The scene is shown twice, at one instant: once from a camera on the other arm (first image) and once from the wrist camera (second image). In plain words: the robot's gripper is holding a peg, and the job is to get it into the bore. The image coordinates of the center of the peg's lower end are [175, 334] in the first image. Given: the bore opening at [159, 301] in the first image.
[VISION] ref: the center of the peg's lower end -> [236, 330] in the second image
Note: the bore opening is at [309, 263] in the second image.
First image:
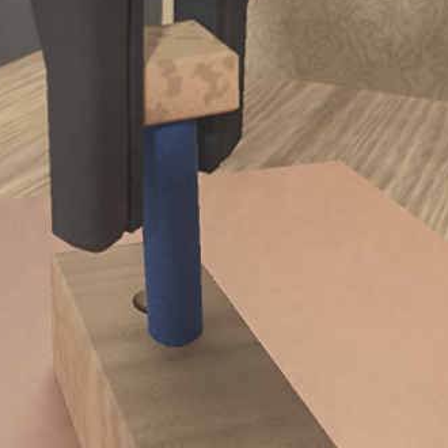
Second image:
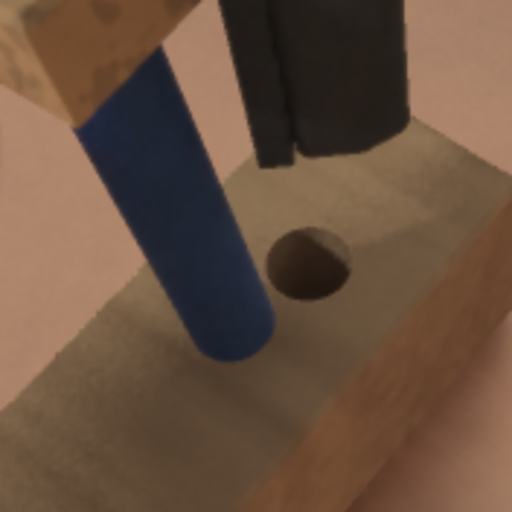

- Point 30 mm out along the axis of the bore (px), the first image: [162, 74]
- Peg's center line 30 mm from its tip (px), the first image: [164, 99]
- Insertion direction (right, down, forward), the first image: [0.00, 0.95, 0.33]
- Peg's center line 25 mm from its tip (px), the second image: [112, 80]
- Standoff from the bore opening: 0.4 mm
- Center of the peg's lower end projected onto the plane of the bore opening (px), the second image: [237, 333]
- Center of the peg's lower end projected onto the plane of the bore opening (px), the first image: [175, 337]
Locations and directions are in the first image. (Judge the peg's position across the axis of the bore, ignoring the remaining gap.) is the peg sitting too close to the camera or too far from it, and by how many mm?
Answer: too close to the camera, 7.9 mm
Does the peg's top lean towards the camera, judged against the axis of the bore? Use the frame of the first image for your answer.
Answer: Yes
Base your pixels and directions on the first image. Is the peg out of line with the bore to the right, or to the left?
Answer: right
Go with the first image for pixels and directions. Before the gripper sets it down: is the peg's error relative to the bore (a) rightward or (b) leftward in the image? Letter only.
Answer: a
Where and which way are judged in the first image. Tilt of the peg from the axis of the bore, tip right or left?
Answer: Right
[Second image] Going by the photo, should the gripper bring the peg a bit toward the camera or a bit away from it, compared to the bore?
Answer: A bit away from the camera, 4.6 mm.
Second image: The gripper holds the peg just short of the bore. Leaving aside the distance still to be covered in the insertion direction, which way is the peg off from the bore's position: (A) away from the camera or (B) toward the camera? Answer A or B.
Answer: B
